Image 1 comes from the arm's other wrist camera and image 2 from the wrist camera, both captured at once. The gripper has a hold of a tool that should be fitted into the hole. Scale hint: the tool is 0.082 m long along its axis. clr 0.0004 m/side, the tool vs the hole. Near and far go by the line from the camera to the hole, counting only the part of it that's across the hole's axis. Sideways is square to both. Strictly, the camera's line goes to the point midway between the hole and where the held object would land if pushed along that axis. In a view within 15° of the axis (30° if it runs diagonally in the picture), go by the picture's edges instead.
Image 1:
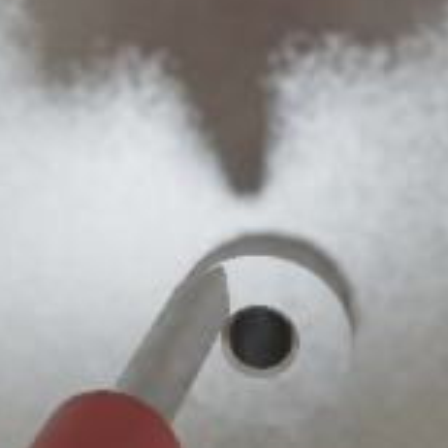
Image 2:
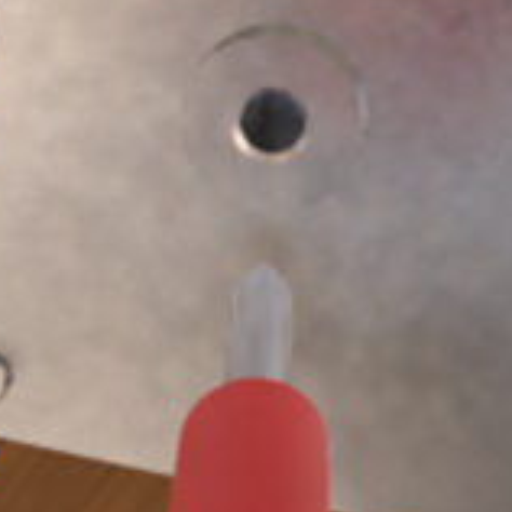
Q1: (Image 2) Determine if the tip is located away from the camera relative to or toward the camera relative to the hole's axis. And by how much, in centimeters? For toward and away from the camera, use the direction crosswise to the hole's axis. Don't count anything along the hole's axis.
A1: away, 0.84 cm
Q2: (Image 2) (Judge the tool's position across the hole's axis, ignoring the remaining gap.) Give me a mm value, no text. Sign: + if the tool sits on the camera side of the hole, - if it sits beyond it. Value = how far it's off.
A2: -8.4
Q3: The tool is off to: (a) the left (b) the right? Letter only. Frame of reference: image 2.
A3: b
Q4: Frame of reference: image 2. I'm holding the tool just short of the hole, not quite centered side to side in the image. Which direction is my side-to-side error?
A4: Rightward.
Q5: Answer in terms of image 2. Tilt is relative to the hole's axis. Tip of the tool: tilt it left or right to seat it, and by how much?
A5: Right by 7.3°
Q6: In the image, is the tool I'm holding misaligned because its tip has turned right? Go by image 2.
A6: No
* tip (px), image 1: [221, 268]
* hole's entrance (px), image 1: [259, 342]
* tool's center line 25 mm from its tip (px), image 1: [135, 417]
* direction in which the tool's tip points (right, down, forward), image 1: [0.25, -0.24, 0.94]
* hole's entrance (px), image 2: [270, 125]
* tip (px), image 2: [264, 265]
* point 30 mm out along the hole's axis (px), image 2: [200, 256]
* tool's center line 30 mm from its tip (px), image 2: [253, 441]
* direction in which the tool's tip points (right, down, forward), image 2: [-0.14, -0.23, 0.96]
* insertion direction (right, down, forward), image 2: [-0.01, -0.22, 0.98]
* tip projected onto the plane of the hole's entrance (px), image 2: [277, 234]
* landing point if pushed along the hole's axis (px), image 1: [229, 236]
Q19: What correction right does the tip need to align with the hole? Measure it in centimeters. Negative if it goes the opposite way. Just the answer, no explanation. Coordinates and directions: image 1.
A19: 0.42
